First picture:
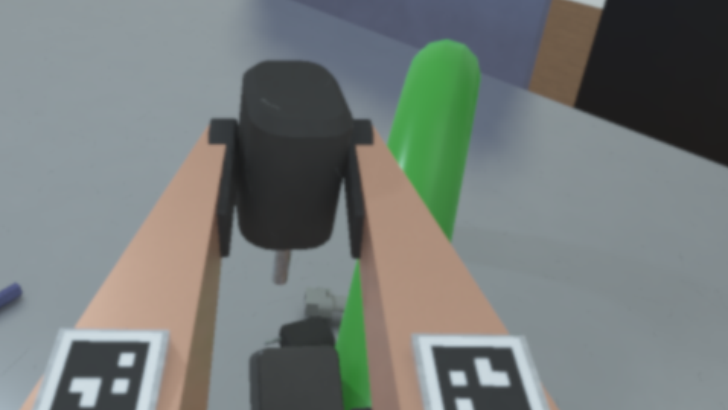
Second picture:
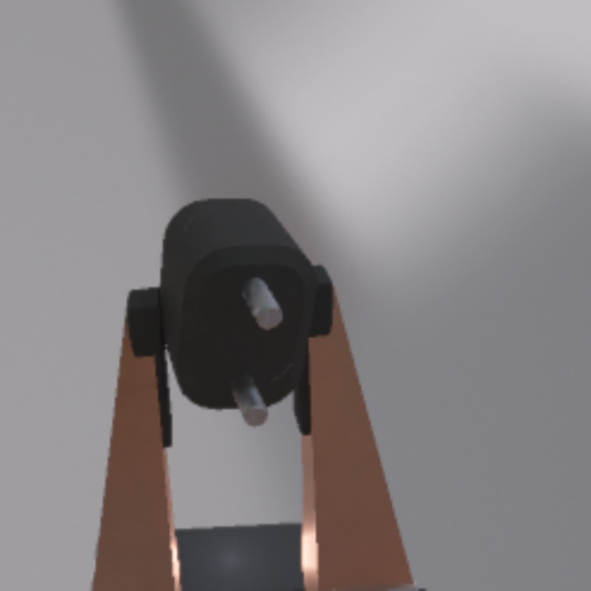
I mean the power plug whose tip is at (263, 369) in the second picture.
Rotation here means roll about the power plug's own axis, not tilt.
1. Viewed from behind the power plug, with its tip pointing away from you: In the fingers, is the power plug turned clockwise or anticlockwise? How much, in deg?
Anticlockwise, 9 degrees
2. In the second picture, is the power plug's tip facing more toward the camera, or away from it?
Toward
